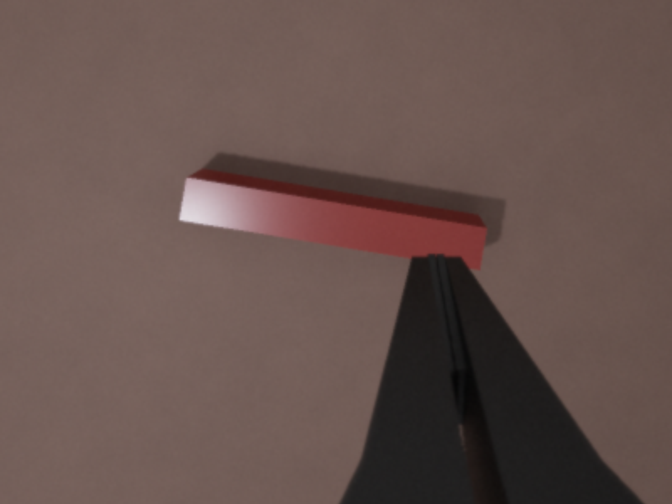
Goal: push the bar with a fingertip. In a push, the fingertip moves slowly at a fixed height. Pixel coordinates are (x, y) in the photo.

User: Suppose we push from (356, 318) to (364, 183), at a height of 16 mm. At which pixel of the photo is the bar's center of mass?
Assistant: (334, 217)

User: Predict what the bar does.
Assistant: It slides, and turns counterclockwise by about 25° (seen from above).
